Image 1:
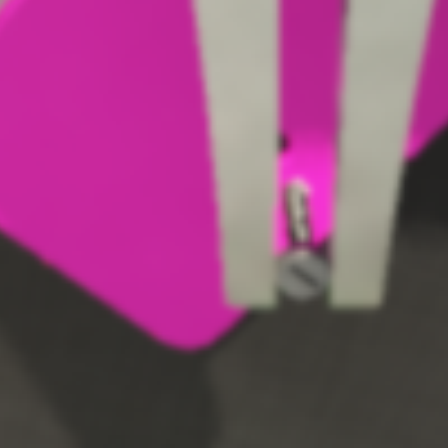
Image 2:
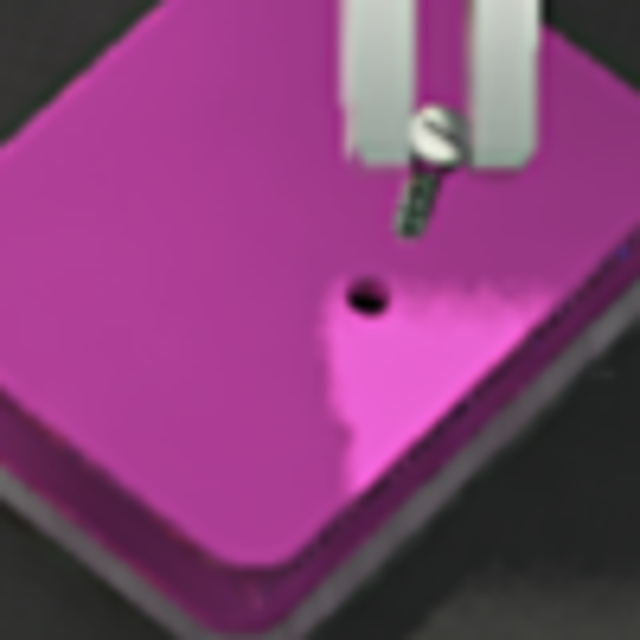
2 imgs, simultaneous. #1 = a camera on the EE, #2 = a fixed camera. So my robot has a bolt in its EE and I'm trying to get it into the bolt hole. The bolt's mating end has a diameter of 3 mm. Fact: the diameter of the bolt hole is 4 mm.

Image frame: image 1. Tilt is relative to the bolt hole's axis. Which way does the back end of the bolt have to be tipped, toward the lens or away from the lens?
Toward the lens
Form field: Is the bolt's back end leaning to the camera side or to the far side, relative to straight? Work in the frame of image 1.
The back end leans 3° to the far side.
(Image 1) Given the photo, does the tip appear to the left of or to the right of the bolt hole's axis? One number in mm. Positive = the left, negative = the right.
-2.1
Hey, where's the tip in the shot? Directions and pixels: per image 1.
(294, 191)
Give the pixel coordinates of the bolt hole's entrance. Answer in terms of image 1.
(274, 148)
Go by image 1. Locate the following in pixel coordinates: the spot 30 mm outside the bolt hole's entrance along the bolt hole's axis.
(275, 278)
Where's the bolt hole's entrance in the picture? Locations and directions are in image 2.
(368, 297)
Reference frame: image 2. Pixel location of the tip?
(408, 228)
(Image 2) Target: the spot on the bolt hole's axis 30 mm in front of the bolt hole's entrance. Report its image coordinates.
(410, 113)
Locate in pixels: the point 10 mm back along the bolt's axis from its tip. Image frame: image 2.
(427, 172)
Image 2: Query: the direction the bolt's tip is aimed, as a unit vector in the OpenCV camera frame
[-0.01, 0.48, 0.88]
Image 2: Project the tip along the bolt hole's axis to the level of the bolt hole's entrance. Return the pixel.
(392, 297)
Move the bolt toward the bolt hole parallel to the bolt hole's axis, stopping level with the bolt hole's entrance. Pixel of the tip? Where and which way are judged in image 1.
(292, 147)
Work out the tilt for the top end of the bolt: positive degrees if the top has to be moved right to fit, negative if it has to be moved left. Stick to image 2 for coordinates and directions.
-3°
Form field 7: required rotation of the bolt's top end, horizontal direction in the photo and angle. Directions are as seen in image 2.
Left, 3°
